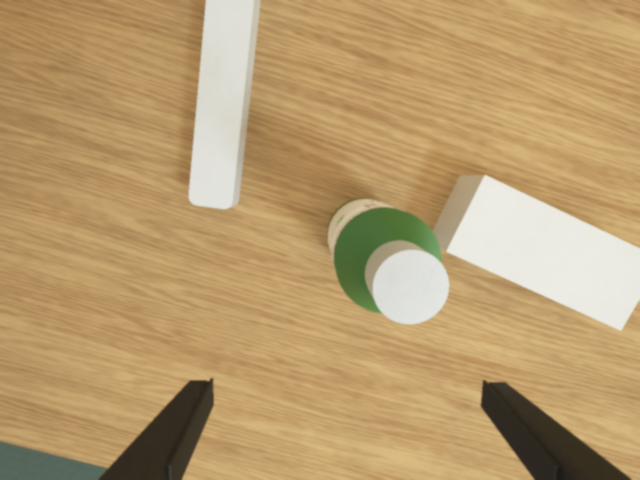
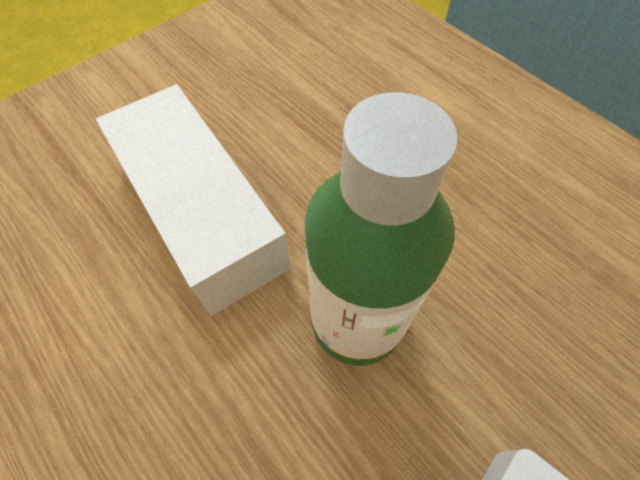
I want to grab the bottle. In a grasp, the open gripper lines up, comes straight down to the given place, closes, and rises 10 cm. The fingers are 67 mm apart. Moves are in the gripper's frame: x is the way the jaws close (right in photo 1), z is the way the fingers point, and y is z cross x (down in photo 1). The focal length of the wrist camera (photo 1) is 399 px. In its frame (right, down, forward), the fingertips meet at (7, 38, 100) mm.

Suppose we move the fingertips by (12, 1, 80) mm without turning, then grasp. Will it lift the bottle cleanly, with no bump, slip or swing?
No

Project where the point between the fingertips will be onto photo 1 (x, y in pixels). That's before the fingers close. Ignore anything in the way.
(359, 299)

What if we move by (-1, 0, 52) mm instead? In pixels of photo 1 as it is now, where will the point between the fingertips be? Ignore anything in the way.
(333, 319)

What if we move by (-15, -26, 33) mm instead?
(295, 262)

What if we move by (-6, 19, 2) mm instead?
(324, 455)
